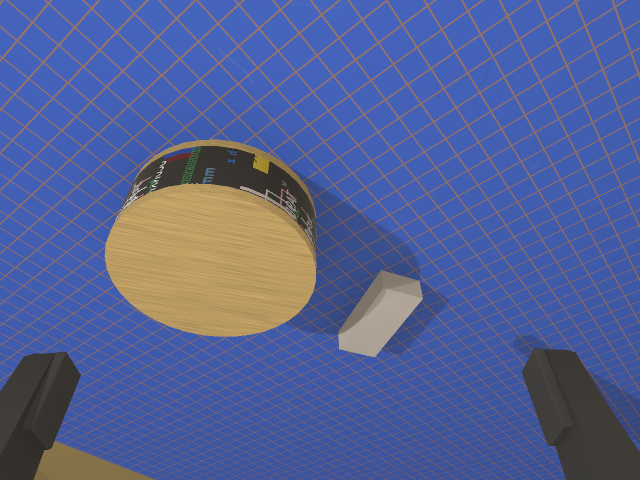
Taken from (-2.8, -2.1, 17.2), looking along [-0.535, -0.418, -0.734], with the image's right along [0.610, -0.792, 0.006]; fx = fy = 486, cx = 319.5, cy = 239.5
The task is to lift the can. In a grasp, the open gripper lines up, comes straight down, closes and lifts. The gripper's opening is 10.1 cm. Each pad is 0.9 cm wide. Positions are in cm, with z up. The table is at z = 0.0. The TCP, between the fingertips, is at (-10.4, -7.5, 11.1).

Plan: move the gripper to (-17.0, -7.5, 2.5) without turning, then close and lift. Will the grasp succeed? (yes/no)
yes

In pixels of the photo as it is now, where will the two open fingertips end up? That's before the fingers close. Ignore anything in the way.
(96, 257) and (334, 255)

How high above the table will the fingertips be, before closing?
2.5 cm
